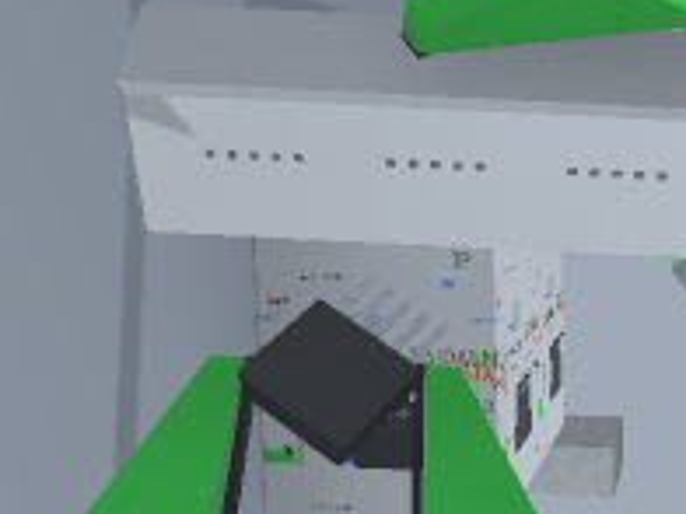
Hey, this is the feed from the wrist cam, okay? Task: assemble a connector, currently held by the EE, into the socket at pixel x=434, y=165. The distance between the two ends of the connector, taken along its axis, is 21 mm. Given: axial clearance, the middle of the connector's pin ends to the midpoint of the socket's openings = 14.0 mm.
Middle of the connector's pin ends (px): [409, 302]
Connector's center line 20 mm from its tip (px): [290, 416]
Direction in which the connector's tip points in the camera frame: [0.60, -0.53, 0.60]
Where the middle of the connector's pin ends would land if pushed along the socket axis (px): [412, 214]

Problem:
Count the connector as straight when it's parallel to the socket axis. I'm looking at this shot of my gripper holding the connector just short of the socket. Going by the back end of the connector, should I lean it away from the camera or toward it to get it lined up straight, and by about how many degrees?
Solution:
Away from the camera, 3°

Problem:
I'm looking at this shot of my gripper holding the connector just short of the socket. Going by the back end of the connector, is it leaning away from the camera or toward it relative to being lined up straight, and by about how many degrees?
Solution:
Toward the camera, 3°

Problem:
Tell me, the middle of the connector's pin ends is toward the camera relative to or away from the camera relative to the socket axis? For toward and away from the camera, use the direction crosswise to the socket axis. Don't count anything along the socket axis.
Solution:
Away

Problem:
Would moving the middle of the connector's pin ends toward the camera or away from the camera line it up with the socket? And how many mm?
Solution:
Toward, 7.9 mm

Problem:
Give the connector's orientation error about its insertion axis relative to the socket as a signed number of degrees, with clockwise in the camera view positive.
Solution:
6°

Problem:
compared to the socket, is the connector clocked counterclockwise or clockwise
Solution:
clockwise

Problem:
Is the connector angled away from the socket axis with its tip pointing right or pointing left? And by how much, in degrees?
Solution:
Right, 35°

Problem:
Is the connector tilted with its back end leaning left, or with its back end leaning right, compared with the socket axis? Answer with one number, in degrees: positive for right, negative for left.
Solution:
-35

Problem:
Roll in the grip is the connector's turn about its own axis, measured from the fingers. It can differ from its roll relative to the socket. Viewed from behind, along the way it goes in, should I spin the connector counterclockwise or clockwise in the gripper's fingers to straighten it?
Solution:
counterclockwise

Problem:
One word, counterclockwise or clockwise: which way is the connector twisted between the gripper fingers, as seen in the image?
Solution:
clockwise
